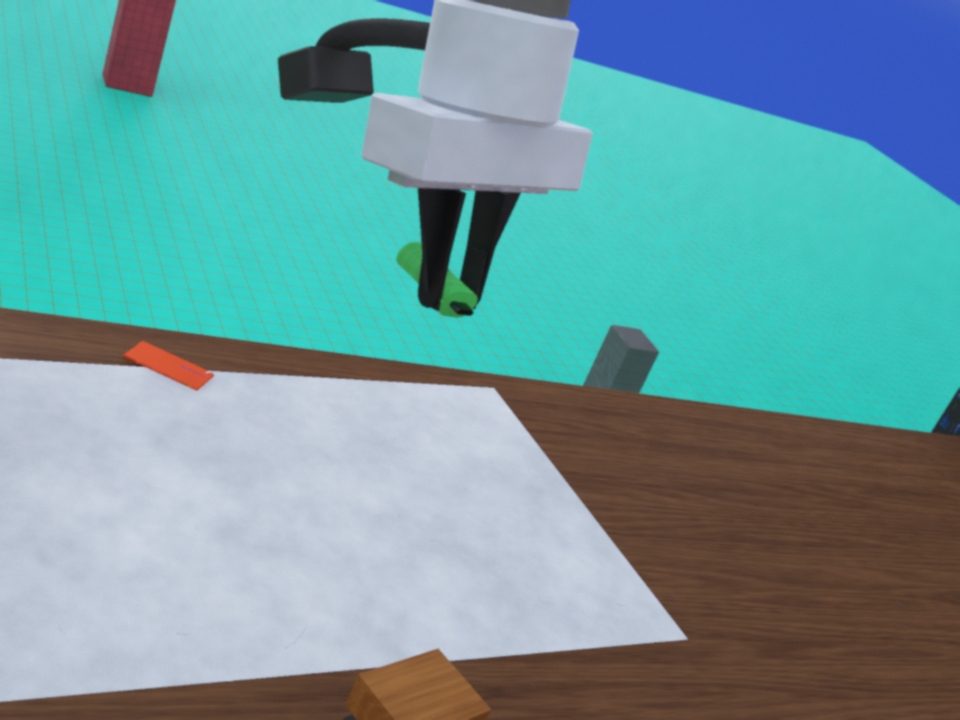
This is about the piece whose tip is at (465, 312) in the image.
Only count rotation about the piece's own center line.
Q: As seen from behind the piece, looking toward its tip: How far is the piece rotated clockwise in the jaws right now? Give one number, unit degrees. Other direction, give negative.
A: -9
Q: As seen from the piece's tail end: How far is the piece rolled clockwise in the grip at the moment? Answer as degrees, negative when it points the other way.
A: -9
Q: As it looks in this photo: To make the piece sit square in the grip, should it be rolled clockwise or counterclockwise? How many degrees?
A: Counterclockwise, 9 degrees
